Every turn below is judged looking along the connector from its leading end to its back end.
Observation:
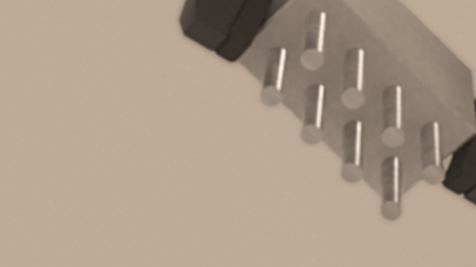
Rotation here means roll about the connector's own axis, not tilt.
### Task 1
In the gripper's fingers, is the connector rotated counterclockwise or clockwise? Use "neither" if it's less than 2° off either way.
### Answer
clockwise
